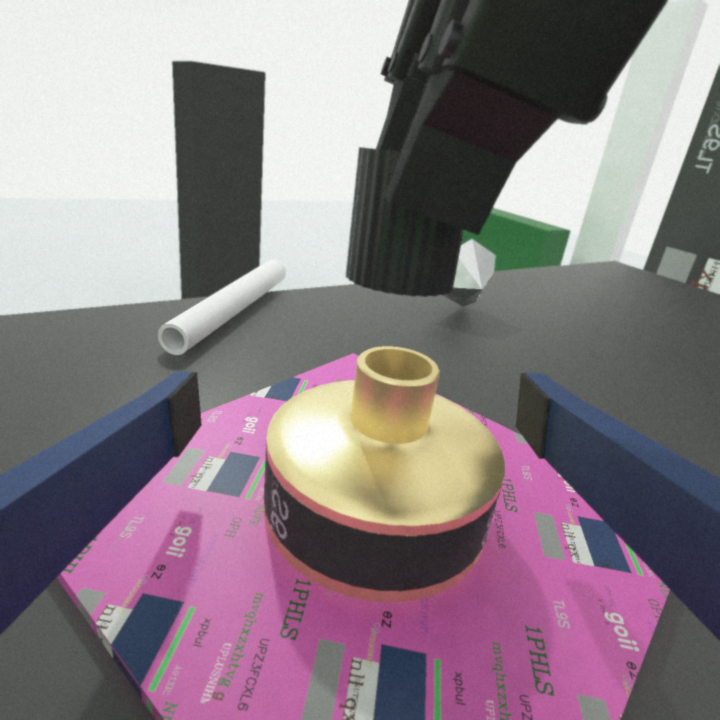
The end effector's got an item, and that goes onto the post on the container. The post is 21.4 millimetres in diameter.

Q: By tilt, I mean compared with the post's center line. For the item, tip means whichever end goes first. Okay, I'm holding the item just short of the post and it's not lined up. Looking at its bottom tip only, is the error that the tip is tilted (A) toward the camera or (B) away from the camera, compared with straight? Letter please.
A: A
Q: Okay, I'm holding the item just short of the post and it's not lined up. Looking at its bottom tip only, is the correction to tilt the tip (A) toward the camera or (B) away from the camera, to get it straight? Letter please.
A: B
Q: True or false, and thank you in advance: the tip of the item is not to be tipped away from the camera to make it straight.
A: False
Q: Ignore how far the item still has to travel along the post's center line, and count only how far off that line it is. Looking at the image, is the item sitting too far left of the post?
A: Yes
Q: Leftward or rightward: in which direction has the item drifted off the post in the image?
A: Leftward
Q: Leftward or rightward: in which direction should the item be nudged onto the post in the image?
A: Rightward
